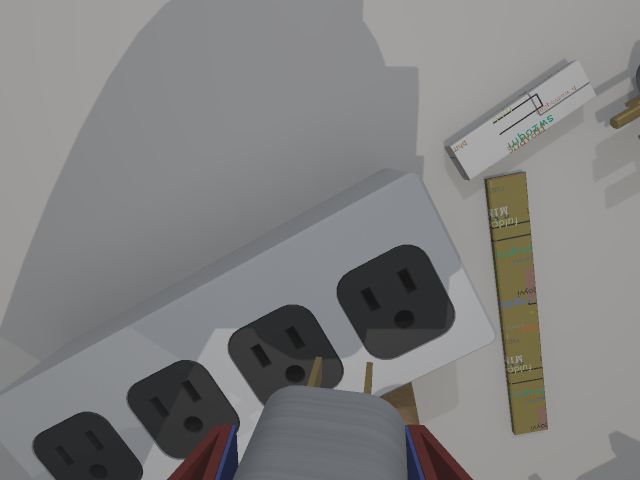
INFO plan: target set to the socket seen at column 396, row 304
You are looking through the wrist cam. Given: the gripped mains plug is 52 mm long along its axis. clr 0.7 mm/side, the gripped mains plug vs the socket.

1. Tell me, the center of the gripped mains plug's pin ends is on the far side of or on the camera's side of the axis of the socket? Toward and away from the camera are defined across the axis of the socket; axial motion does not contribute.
Far side
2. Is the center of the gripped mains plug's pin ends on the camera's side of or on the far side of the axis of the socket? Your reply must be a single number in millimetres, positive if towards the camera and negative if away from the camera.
-7.1
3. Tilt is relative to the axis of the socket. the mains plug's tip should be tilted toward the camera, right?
no
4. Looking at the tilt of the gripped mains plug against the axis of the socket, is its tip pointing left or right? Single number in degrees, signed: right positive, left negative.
+11
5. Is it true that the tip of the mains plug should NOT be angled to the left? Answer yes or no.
no
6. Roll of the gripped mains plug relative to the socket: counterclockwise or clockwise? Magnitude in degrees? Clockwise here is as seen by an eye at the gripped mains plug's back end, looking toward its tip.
29° clockwise
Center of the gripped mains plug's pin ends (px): (343, 385)
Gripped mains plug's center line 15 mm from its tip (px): (335, 432)
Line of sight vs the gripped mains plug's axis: 40°
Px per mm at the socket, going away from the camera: 3.0
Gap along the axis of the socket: 23.9 mm
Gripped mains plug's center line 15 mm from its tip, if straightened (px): (348, 427)
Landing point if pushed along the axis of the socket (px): (339, 340)
